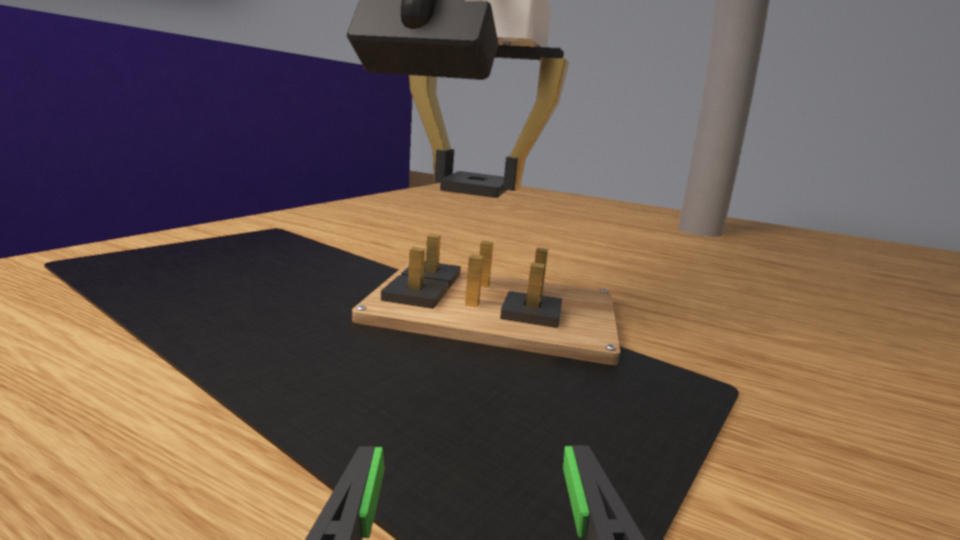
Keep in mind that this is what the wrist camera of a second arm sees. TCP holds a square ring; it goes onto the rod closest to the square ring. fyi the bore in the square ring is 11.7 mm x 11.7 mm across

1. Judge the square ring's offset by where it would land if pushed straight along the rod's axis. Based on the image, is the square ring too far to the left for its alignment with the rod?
Yes
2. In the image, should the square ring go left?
No
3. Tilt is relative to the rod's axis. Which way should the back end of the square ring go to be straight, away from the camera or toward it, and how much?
Away from the camera, 3 degrees.
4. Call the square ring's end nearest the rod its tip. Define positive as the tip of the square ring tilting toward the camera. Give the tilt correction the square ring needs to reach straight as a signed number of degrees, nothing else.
3
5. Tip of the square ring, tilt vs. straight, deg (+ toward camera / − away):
-3°
